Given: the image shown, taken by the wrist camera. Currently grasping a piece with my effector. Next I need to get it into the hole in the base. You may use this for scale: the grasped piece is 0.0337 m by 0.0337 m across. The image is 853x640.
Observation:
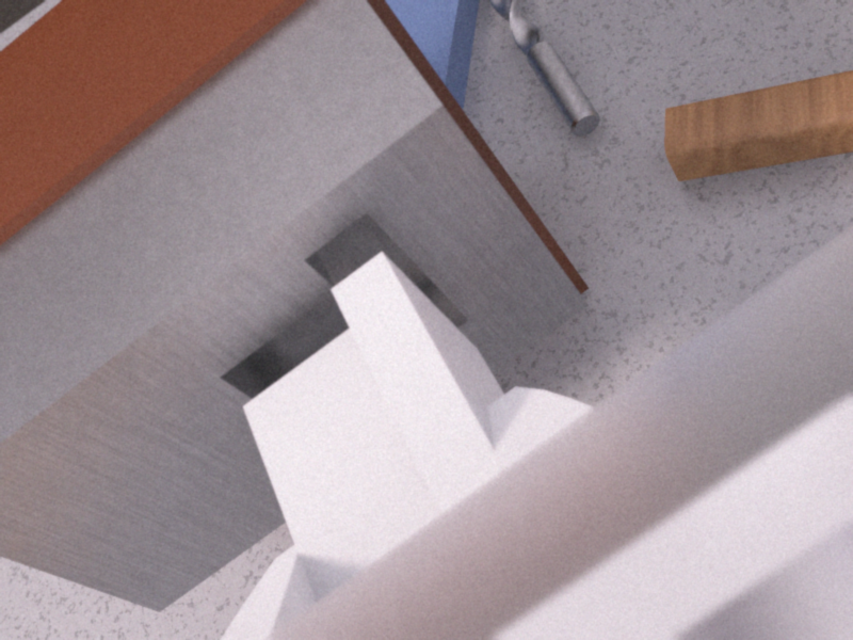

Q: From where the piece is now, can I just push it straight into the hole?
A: Yes. It's lined up and straight, so slide it straight in.
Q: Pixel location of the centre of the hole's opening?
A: (335, 335)
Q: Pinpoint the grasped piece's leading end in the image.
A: (350, 364)
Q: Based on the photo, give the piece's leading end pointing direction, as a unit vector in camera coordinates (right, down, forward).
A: [-0.39, -0.68, 0.62]
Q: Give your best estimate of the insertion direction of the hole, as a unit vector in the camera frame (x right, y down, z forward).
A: [-0.39, -0.68, 0.62]
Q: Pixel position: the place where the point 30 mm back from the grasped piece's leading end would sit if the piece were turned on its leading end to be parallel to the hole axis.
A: (421, 510)
